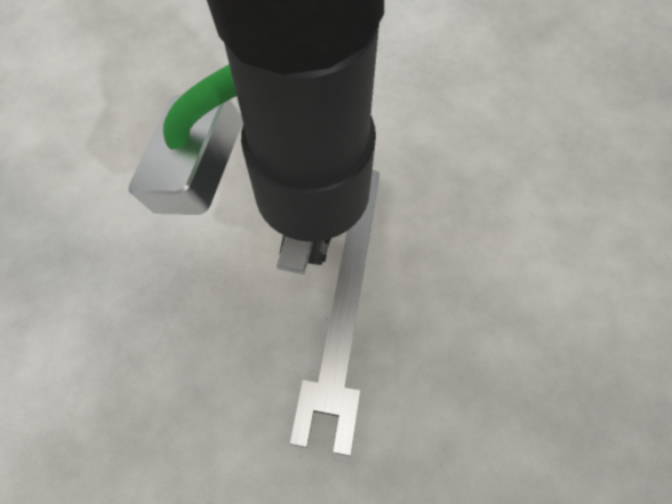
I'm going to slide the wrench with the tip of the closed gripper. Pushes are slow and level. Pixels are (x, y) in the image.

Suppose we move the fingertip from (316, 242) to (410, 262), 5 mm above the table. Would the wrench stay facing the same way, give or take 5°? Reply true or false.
false
